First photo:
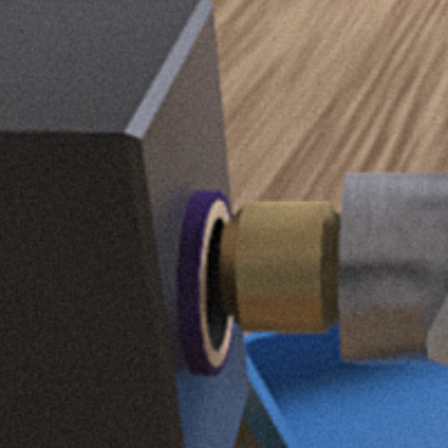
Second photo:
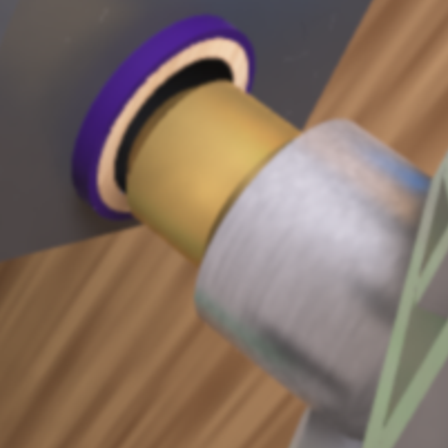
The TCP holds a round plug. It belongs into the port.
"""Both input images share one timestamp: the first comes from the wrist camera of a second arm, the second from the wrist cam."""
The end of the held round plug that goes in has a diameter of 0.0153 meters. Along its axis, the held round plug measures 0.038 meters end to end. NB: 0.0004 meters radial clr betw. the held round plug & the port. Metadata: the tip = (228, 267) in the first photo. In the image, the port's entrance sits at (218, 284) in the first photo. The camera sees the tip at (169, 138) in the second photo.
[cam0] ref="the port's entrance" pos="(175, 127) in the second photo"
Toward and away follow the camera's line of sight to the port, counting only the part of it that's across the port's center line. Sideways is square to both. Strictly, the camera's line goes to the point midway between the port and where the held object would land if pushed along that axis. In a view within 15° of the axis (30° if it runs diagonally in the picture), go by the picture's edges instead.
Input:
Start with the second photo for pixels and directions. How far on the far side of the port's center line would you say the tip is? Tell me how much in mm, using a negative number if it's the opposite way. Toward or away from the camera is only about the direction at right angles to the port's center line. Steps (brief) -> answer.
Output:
The second photo: tip at (169, 138), port at (175, 127)
The first photo: tip at (228, 267), port at (218, 284)
Let g be the gap along the axis, d the offset away from the second photo's camera, and s the offset downward in the second photo
s ≈ 1.2 mm
In the second photo it looks 0.2 mm out along the axis: 0.89 g + 0.46 d = 0.2
In the first photo it looks -2.0 mm across the axis (down is positive): 1.0 d + 0.08 s = -2.0
Solving: g = 1.3 mm, d = -2.1 mm
Final answer: -2.1

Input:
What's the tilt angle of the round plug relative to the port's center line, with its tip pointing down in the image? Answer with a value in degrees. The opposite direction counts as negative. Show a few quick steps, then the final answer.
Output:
Tip at (169, 138)
20 mm back along its center line: (333, 263)
If it were straight, that would be at (330, 269)
The difference has a component of 5.8 px up in the image
At about 11.55 px/mm, that's 5.8 / 11.55 = 0.5 mm
Its back end leans asin(0.5 / 20) = 1° that way, so its tip points down in the image
Final answer: 1
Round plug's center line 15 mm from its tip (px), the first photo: (354, 269)
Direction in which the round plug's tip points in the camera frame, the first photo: [-0.99, -0.03, 0.11]
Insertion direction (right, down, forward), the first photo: [-0.99, -0.05, 0.13]
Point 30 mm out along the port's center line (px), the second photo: (419, 322)
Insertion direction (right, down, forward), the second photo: [-0.77, -0.55, 0.32]
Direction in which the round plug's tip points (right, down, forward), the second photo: [-0.79, -0.53, 0.33]
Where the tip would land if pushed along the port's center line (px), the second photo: (159, 130)
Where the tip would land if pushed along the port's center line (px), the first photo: (216, 267)
